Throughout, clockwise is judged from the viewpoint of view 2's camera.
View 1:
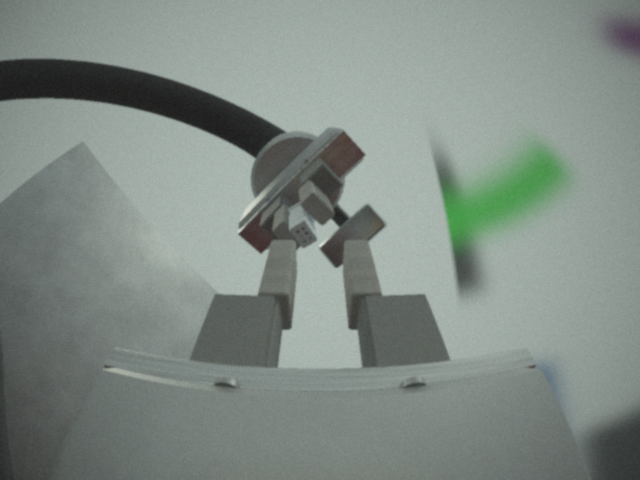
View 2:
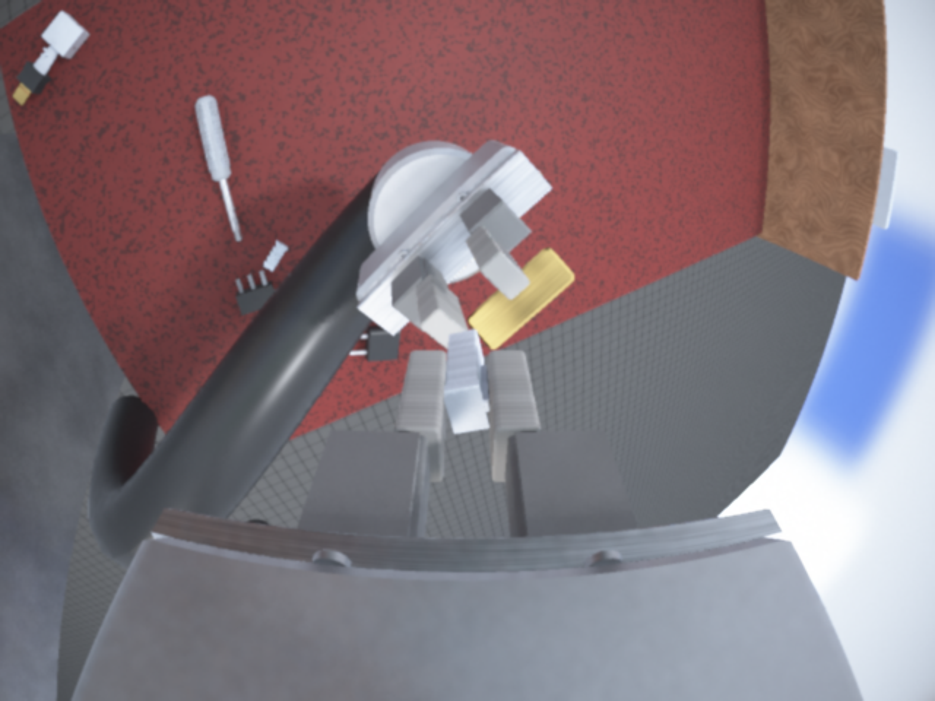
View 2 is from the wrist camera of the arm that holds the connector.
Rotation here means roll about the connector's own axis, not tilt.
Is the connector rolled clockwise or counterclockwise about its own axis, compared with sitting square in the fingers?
counterclockwise

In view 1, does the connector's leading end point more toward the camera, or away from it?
toward

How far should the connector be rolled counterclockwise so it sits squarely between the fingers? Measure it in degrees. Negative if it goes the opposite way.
-12
